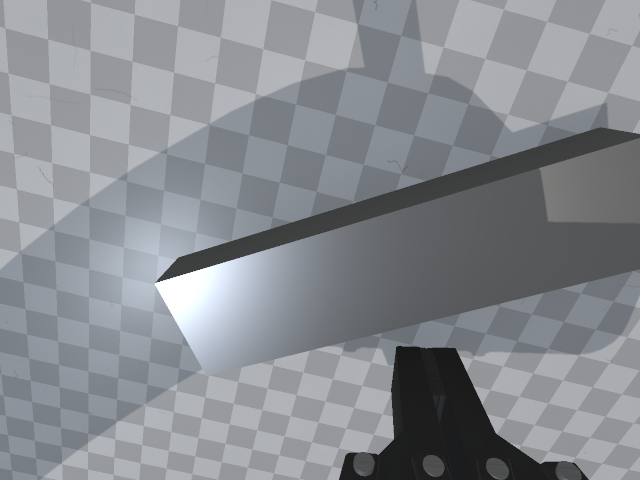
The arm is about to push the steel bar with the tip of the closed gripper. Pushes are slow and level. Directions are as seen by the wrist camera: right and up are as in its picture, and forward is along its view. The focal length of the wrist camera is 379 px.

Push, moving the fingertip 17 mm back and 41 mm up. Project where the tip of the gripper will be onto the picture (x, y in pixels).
[438, 245]

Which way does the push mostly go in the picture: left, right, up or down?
up

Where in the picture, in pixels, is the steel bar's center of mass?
[388, 261]

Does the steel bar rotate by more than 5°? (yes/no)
yes
